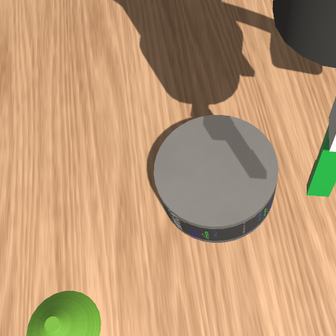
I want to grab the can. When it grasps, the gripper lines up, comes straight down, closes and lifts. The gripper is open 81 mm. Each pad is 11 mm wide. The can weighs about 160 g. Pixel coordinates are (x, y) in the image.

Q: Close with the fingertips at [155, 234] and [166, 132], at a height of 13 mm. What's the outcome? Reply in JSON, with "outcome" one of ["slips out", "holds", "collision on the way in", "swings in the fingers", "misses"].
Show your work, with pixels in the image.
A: Way in: clear.
The fingers overlap it by 22 mm from their tips.
They meet a corner or a slope.
That's too steep for friction to hold.
Answer: {"outcome": "slips out"}
